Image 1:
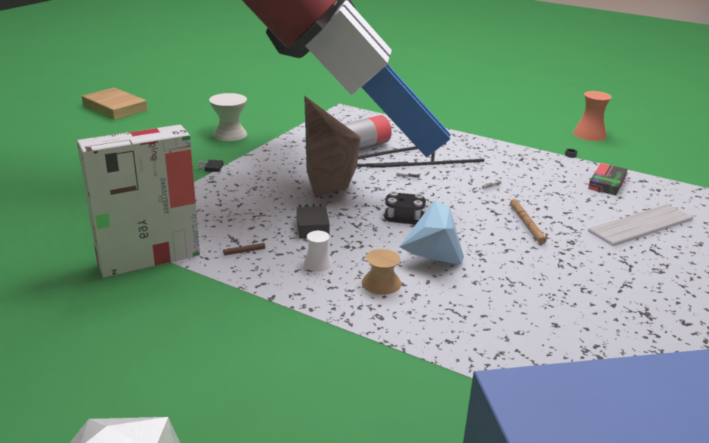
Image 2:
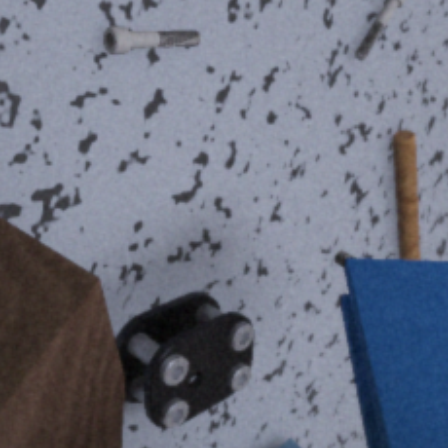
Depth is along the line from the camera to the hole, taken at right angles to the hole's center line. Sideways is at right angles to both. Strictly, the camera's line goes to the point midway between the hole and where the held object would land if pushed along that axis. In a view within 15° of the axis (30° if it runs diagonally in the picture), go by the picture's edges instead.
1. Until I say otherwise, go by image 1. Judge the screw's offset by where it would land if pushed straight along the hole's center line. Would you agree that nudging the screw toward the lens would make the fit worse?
No
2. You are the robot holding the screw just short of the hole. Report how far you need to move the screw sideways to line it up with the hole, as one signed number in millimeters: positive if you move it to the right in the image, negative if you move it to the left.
-20 mm
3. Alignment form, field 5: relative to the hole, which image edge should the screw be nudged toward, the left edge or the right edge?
Left edge
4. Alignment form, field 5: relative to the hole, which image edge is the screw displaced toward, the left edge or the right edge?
Right edge
